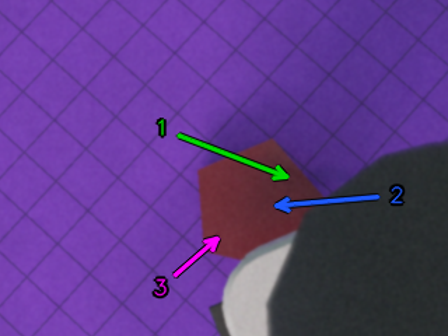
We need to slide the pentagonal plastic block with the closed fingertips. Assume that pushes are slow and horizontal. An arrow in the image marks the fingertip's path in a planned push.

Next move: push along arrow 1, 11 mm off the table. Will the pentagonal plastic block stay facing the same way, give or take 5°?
No.
